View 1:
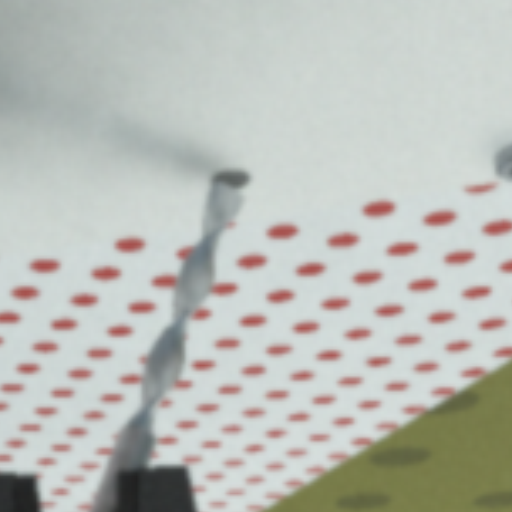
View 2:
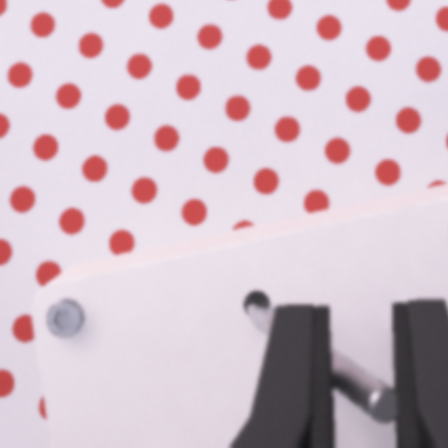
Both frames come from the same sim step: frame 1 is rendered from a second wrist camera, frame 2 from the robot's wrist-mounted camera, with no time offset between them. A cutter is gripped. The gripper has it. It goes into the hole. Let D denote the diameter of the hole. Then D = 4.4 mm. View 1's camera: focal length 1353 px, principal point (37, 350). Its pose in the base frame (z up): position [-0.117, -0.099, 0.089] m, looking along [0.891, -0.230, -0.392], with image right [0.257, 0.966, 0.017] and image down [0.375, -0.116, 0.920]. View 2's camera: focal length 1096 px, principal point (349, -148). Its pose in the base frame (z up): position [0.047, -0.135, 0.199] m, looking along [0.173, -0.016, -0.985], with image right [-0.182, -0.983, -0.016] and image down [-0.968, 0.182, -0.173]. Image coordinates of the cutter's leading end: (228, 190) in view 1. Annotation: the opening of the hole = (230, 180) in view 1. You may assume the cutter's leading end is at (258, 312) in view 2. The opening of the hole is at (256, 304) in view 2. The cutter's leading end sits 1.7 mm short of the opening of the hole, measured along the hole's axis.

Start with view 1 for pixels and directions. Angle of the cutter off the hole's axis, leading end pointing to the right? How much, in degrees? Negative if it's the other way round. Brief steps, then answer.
Leading end at (228, 190)
30 mm back along its center line: (135, 444)
If it were straight, that would be at (251, 458)
The difference has a component of 114.3 px to the left
At about 10.22 px/mm, that's 114.3 / 10.22 = 11.2 mm
Its rear end leans asin(11.2 / 30) = 22° that way, so its leading end points to the right
Answer: +22
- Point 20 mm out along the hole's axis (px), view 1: (245, 351)
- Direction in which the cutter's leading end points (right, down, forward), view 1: [0.35, -0.88, 0.32]
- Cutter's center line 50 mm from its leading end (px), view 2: (380, 401)
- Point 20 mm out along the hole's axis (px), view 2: (242, 337)
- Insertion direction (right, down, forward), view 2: [0.02, 0.17, 0.98]
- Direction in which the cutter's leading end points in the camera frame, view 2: [-0.36, 0.18, 0.92]
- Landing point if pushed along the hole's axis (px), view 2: (259, 310)
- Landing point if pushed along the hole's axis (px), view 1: (227, 176)
